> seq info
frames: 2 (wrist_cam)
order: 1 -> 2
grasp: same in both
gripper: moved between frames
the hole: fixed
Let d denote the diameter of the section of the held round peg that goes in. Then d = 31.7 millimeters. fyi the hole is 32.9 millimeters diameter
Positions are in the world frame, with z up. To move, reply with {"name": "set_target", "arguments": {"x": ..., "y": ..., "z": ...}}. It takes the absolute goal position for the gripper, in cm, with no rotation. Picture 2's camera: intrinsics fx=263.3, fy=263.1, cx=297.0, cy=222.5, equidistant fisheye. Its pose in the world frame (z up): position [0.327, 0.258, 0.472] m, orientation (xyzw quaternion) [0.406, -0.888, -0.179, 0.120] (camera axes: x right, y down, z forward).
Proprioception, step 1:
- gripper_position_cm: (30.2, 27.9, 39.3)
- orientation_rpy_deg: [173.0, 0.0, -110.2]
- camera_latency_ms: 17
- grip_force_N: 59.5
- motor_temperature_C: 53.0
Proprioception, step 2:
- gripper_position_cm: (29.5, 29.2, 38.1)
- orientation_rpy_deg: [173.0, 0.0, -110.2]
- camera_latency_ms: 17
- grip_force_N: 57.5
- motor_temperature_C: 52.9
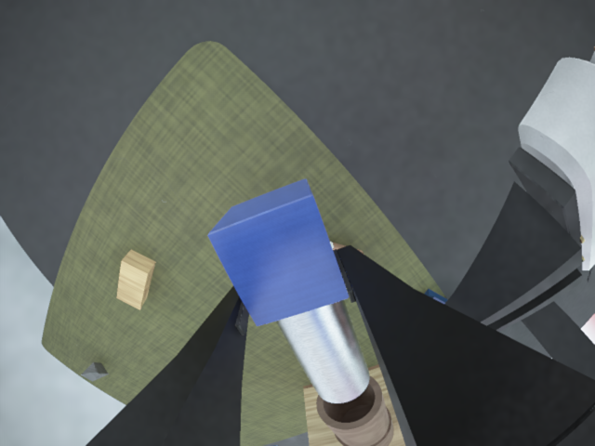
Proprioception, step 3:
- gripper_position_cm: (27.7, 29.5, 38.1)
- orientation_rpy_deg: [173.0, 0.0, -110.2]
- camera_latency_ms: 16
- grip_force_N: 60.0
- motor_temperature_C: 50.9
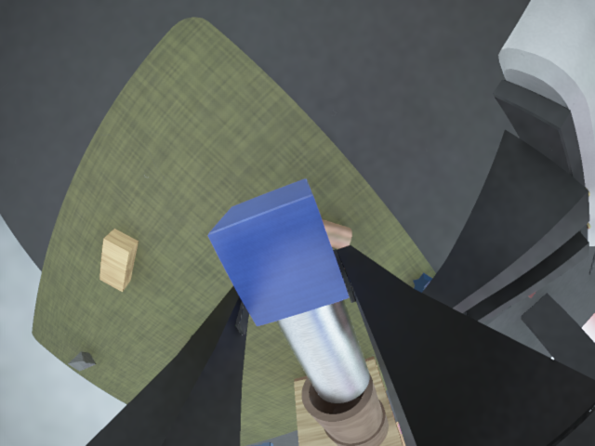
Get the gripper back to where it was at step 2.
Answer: {"name": "set_target", "arguments": {"x": 29.5, "y": 29.2, "z": 38.1}}
